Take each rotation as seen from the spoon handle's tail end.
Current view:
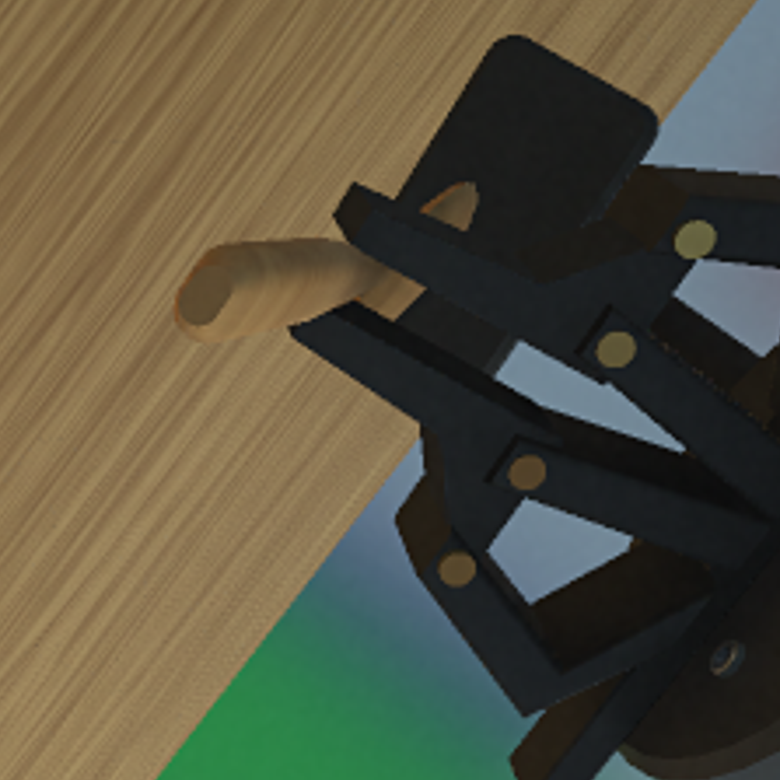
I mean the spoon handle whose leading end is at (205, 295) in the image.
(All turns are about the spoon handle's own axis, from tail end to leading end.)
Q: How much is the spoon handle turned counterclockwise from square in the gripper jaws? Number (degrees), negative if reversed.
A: 4
